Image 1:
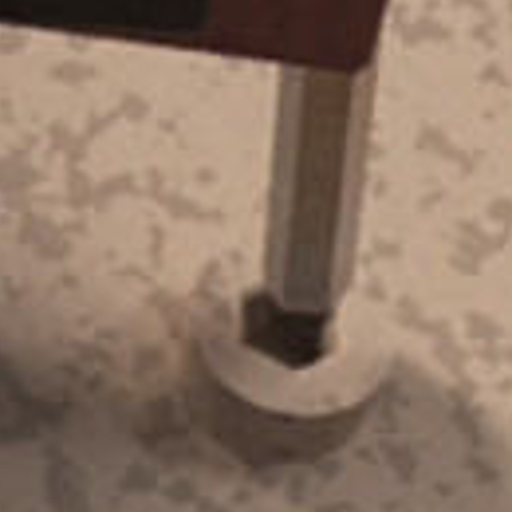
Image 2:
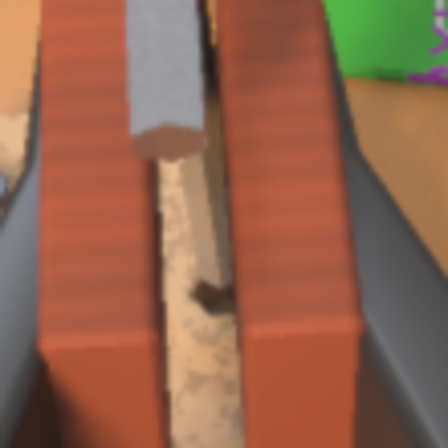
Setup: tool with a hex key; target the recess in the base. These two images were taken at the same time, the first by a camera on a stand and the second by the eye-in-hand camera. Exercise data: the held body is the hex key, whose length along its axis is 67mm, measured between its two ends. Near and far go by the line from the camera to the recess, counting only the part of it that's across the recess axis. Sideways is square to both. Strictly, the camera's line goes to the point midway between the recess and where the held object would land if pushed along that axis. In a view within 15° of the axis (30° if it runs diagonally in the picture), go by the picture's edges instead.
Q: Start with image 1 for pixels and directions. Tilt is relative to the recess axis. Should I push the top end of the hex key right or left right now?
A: Right
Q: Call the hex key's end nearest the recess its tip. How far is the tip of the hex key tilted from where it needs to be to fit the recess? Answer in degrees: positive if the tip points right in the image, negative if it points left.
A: +10.3°
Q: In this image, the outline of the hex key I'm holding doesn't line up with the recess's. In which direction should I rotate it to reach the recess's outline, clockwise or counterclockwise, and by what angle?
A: Clockwise, 22.2°.
